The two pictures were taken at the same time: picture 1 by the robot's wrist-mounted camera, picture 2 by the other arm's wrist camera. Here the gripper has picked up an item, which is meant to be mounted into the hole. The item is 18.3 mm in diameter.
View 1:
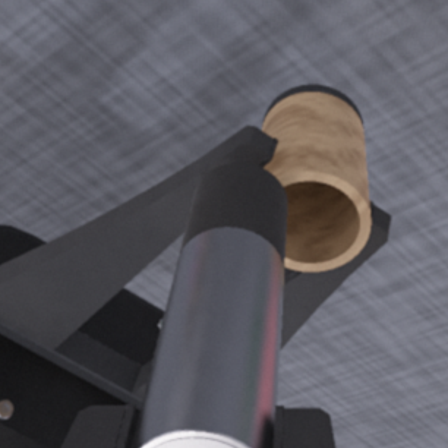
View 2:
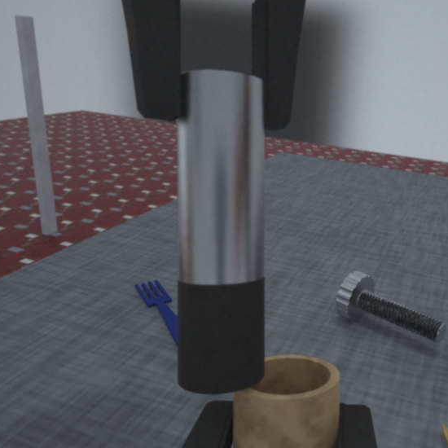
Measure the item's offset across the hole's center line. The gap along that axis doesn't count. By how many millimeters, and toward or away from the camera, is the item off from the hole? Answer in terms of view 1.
3.7 mm toward the camera.

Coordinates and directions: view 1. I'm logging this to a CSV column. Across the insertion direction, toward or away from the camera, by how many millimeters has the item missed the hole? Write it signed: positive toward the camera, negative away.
3.7

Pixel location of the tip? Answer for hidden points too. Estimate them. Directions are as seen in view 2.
[222, 378]

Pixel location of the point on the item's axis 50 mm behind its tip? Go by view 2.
[221, 148]

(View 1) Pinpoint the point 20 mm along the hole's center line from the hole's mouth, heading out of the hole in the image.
[307, 292]

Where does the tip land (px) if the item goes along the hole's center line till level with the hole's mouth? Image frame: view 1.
[241, 200]

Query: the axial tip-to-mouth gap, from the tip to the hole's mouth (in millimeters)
0.6 mm

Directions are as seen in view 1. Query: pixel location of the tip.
[240, 202]

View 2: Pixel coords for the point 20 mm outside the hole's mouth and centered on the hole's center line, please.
[288, 287]

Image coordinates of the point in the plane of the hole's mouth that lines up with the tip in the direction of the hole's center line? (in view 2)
[222, 380]

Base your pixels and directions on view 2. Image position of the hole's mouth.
[287, 374]

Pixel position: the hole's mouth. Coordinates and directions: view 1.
[310, 223]

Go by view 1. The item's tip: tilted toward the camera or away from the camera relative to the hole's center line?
Away

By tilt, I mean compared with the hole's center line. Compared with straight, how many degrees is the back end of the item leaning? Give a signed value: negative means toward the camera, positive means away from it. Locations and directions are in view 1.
-3°

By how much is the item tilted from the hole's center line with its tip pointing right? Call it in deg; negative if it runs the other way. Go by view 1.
-1

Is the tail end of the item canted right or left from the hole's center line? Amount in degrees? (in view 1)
Right, 1°

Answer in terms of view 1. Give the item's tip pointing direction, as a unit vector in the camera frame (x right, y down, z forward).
[0.03, -0.37, 0.93]

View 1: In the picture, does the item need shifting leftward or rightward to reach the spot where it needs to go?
It needs shifting rightward.

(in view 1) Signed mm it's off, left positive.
13.8 mm
